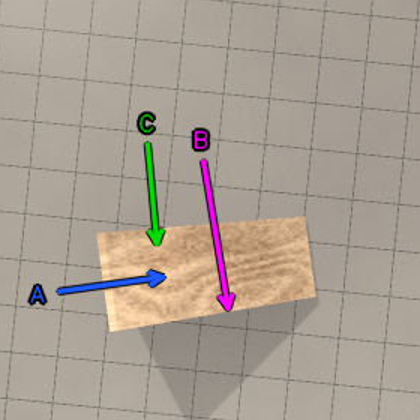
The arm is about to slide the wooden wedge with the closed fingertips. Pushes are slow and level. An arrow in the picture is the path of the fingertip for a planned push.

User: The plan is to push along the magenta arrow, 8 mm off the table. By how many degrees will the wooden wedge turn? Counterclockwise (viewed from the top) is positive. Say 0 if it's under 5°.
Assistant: -60
